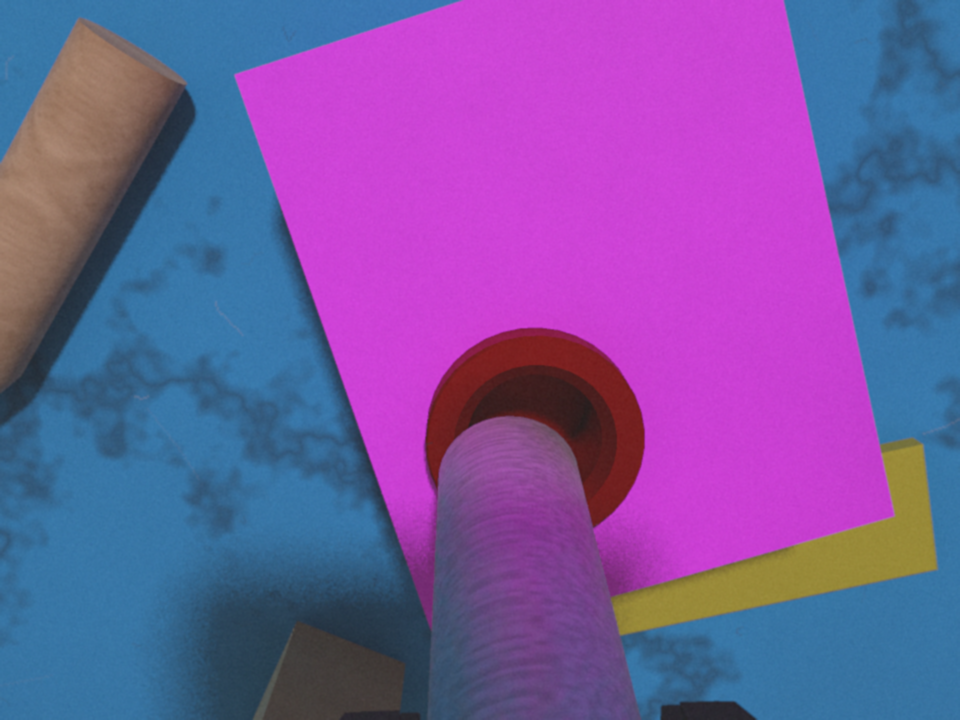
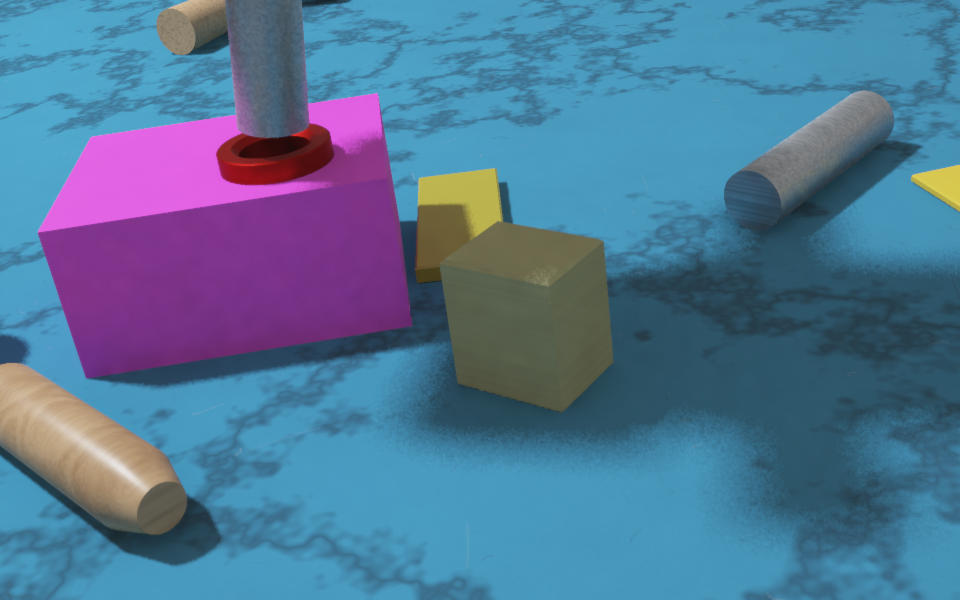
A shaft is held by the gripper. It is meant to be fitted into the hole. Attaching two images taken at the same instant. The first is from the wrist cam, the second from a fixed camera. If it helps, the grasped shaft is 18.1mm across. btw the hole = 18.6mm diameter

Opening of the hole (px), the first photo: (535, 444)
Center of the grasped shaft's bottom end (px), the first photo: (508, 480)
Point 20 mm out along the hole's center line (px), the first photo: (548, 500)
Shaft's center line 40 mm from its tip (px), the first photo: (530, 696)
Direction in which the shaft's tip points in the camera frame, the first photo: [-0.02, -0.36, 0.93]
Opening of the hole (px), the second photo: (273, 142)
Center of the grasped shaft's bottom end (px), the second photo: (273, 124)
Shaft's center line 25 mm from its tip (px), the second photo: (265, 27)
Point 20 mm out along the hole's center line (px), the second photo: (256, 67)
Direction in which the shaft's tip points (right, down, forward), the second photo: [-0.01, 0.87, 0.49]
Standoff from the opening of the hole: 6.2 mm
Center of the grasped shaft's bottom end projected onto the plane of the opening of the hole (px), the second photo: (278, 147)
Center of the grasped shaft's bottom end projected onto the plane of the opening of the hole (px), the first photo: (506, 464)

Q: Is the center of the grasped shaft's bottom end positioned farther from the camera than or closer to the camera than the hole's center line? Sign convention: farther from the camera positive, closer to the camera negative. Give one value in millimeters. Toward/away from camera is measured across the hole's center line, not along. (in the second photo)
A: -4.7

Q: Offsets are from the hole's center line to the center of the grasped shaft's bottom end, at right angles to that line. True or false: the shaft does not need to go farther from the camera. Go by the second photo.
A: False

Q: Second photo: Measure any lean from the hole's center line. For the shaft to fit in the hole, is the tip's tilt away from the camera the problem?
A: Yes

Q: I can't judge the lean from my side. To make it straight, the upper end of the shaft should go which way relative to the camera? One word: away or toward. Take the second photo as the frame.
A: away

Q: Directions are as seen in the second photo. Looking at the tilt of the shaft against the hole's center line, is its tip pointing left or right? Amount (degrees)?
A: Left, 7°

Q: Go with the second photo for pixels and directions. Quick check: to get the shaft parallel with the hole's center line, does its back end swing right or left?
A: Left
